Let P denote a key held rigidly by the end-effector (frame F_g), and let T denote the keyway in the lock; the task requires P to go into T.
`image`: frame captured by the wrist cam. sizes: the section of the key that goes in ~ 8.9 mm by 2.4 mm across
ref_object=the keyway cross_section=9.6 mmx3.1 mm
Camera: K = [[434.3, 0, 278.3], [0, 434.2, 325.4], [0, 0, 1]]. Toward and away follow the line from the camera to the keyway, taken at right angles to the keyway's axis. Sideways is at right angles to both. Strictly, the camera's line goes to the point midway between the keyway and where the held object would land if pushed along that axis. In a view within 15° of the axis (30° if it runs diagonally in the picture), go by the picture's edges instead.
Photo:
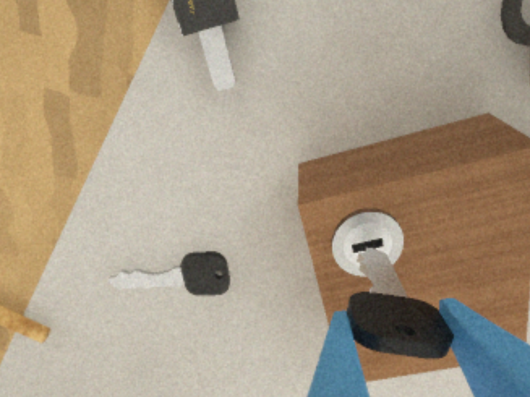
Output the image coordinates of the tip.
(369, 251)

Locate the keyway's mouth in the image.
(367, 245)

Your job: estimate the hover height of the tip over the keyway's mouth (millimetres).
5

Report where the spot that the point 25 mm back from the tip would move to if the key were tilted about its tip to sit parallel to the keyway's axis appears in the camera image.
(381, 297)

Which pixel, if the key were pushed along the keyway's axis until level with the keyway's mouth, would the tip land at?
(367, 244)

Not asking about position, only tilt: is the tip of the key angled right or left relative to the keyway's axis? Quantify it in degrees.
2° left

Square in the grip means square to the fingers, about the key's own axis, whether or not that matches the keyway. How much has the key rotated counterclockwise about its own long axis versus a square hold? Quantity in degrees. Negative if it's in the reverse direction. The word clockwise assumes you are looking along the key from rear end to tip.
-16

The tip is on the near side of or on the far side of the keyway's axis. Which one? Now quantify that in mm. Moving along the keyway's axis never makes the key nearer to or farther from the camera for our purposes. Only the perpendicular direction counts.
0 mm

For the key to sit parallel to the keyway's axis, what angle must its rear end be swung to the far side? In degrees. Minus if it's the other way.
+7

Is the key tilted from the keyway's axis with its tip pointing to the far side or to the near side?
far side

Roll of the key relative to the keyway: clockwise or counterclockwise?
clockwise

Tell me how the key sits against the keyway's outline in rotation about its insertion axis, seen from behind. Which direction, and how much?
Clockwise, 23 degrees
